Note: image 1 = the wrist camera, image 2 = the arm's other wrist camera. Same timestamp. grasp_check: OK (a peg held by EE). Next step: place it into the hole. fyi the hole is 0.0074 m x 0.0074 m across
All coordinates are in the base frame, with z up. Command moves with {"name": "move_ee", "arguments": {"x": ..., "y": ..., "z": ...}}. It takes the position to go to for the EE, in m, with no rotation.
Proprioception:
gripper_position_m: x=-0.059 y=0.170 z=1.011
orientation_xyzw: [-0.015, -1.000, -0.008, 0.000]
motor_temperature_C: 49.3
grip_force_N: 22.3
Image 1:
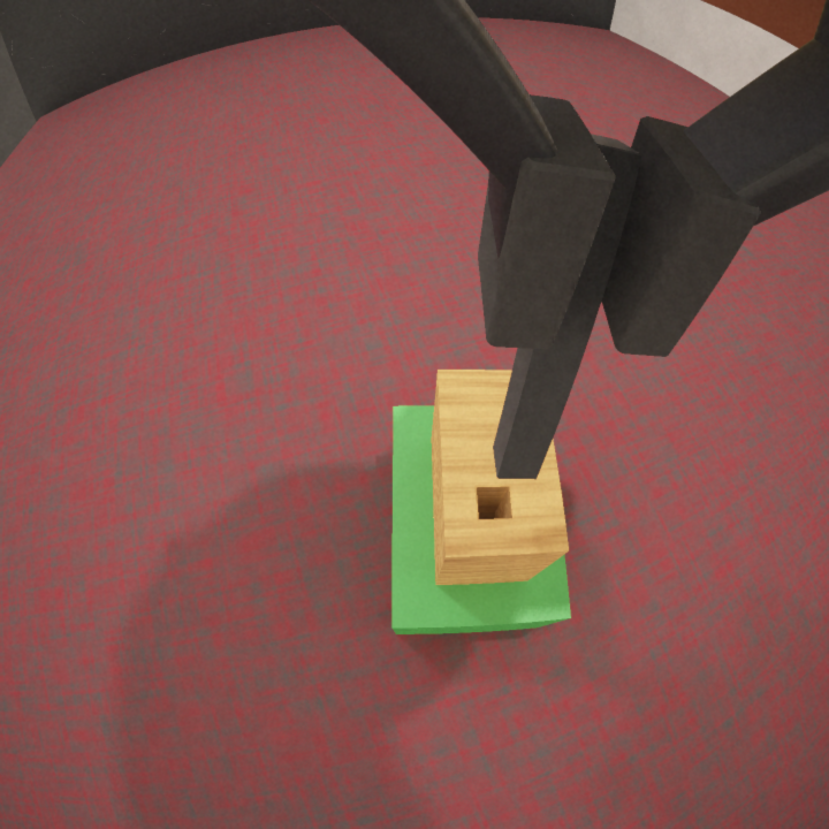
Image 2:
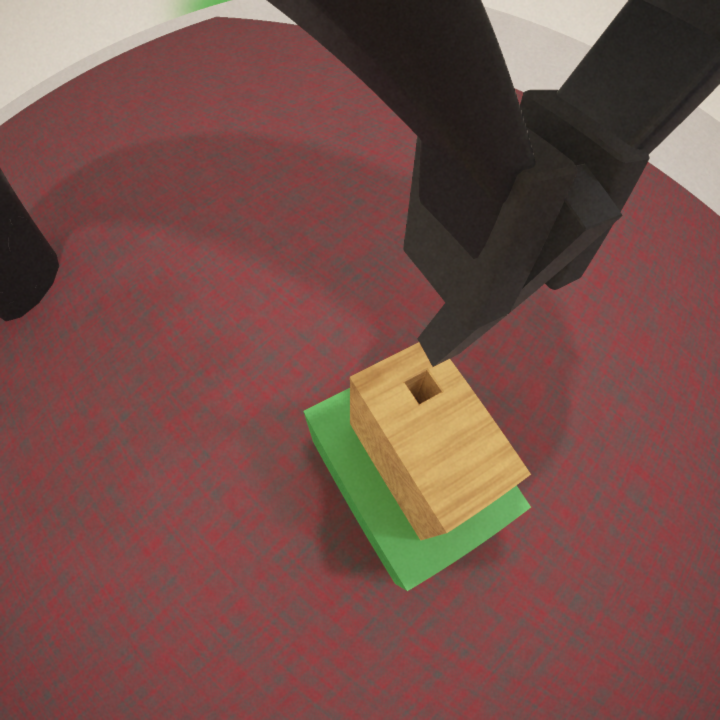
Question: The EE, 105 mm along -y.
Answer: {"name": "move_ee", "arguments": {"x": -0.059, "y": 0.065, "z": 1.011}}
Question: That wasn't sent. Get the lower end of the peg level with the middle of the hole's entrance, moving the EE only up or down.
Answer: {"name": "move_ee", "arguments": {"x": -0.059, "y": 0.170, "z": 0.990}}
